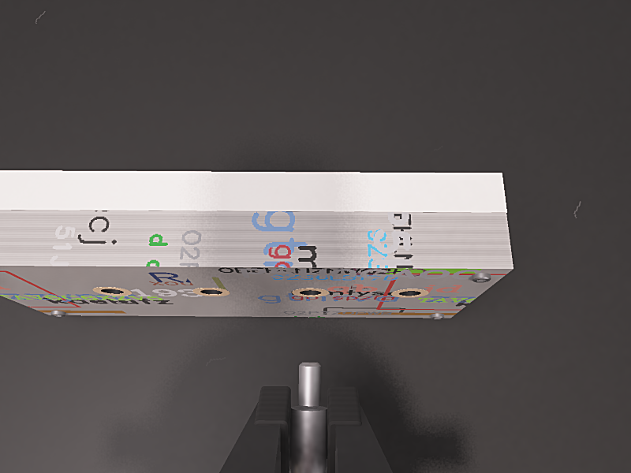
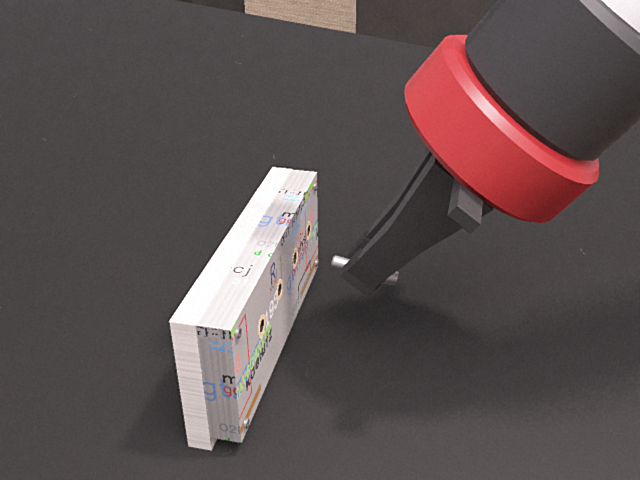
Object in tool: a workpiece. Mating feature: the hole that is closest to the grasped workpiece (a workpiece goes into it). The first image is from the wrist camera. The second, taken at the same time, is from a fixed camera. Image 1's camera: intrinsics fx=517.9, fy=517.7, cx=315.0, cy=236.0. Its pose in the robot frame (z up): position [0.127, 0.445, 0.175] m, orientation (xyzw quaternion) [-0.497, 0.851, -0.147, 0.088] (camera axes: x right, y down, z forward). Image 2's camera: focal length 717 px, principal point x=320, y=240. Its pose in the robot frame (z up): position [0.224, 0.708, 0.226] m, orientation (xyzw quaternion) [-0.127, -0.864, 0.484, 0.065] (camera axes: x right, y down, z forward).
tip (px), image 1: x=310, y=362
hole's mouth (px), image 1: x=310, y=292
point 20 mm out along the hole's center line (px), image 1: x=309, y=370
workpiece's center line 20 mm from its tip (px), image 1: x=308, y=446
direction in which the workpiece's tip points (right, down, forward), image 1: [0.02, -0.98, 0.17]
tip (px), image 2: x=332, y=260
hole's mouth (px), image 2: x=295, y=258
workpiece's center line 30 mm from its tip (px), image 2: x=394, y=277
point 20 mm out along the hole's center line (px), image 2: x=336, y=263
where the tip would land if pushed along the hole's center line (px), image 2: x=295, y=256
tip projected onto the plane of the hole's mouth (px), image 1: x=310, y=291

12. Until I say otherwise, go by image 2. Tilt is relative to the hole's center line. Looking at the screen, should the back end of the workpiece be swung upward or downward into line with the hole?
upward

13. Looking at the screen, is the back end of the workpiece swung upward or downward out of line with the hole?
downward

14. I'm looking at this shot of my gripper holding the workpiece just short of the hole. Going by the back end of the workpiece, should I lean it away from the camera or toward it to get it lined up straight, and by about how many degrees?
Toward the camera, 5°

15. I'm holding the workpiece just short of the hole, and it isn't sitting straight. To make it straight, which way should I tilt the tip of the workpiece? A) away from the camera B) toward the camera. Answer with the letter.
A
